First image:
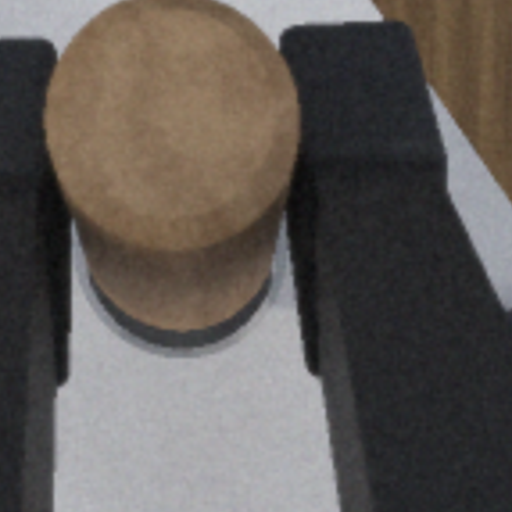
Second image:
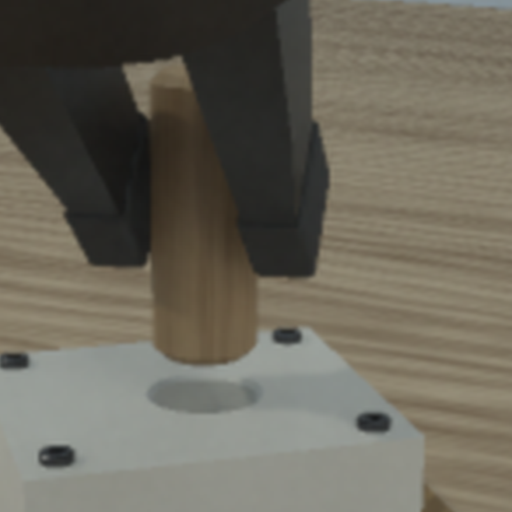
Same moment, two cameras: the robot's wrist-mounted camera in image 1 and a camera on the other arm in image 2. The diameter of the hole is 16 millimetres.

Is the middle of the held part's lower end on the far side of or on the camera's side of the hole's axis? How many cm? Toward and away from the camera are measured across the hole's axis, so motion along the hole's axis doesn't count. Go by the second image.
0.0 cm
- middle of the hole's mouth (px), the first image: (179, 242)
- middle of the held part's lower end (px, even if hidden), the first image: (178, 228)
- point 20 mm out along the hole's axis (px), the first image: (176, 198)
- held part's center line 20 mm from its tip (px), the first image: (175, 180)
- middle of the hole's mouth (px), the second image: (205, 392)
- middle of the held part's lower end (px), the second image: (205, 352)
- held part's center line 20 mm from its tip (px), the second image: (204, 220)
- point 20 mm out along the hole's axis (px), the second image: (204, 262)
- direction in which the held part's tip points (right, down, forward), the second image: [-0.02, 0.93, 0.36]
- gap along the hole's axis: 0.6 cm
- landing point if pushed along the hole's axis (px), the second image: (205, 392)
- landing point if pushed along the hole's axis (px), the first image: (179, 241)
